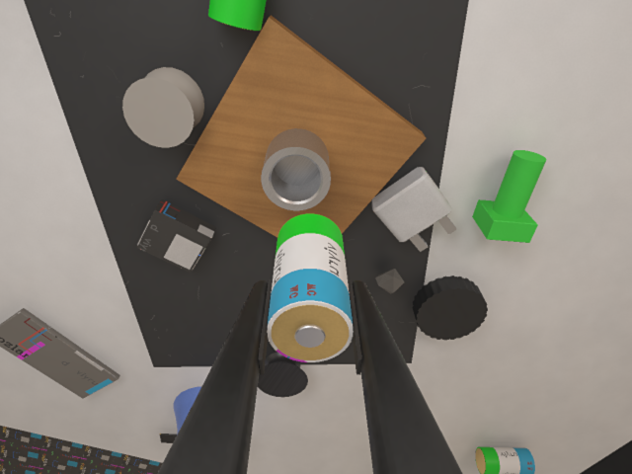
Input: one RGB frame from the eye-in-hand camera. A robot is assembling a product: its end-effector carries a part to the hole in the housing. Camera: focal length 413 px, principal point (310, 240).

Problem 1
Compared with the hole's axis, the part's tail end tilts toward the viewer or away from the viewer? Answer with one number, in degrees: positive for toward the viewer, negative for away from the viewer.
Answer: 0
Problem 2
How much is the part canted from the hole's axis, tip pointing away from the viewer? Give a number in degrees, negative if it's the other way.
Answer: 0
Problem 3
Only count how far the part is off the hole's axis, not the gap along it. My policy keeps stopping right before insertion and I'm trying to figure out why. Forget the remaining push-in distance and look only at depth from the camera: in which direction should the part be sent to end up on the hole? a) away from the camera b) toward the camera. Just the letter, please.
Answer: a
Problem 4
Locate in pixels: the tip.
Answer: (310, 241)
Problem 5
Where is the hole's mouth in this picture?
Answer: (295, 180)
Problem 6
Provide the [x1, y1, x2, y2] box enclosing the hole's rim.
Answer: [270, 156, 321, 202]
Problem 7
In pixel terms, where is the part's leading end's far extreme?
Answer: (308, 267)
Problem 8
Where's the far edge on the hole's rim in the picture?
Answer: (295, 202)
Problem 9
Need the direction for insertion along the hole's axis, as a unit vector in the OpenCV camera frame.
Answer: [0.00, -0.55, 0.84]
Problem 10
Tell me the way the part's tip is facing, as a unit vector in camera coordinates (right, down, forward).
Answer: [0.00, -0.55, 0.83]
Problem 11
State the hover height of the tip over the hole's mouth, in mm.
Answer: 65 mm
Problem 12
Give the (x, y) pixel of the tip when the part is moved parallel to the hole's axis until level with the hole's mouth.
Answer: (310, 174)
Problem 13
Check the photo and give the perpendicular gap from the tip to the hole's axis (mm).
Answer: 9 mm
